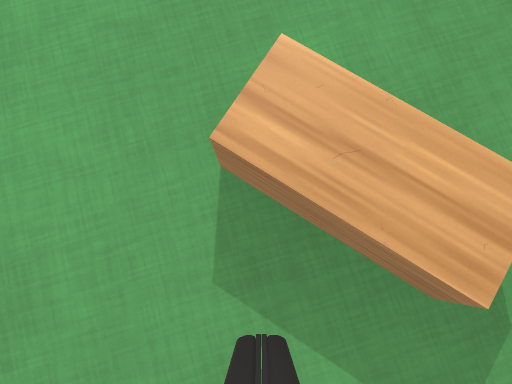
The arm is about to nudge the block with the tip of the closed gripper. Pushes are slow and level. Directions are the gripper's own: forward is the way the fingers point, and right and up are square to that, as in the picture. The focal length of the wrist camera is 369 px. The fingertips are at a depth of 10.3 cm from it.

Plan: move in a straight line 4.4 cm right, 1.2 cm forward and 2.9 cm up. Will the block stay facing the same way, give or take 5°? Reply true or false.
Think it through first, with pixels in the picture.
The push goes from (261, 341) to (409, 227).
In the picture, it goes mostly right.
The center of mass is at (361, 173).
The push's line passes below the center of mass.
Pushing right, below the center of mass, turns it counterclockwise.
Answer: false

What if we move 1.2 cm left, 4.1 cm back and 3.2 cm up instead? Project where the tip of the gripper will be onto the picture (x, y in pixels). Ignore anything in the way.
(186, 311)

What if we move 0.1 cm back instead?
(261, 344)
